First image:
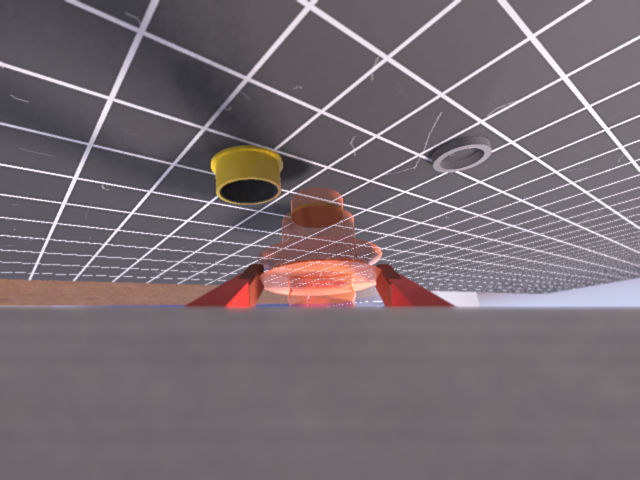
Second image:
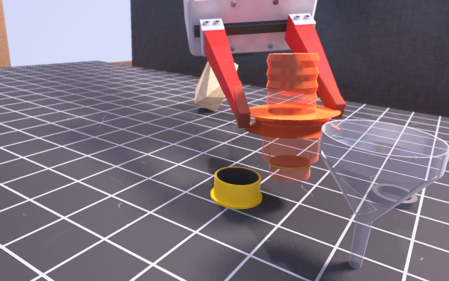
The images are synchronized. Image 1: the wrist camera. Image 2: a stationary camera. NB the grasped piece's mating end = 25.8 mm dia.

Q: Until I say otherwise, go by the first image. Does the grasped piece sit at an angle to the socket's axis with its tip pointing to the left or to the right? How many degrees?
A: 4° right

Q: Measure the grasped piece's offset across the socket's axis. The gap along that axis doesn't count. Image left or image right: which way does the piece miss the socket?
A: Image right

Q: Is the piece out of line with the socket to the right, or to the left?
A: right

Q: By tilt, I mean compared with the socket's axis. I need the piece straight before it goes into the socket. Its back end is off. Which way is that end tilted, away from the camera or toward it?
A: Toward the camera.

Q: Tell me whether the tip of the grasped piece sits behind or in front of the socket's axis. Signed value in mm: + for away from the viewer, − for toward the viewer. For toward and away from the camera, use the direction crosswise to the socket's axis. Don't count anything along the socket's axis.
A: 6.8

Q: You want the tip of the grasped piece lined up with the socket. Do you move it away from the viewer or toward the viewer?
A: Toward
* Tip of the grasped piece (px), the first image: [316, 199]
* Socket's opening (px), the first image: [249, 192]
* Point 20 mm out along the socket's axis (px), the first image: [251, 231]
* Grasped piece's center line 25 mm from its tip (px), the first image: [319, 246]
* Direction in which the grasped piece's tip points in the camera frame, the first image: [-0.05, -0.93, 0.37]
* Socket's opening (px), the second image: [237, 175]
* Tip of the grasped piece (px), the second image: [289, 175]
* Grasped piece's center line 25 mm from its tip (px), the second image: [290, 137]
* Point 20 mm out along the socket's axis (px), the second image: [240, 146]
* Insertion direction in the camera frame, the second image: [-0.06, 0.94, 0.32]
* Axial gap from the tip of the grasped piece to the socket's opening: 3.7 mm
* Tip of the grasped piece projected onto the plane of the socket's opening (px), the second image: [288, 180]
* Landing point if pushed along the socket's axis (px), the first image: [315, 192]

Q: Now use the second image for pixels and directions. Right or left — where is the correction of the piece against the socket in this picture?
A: Left

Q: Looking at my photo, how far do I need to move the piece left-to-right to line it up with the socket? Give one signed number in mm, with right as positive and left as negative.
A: -32.9 mm
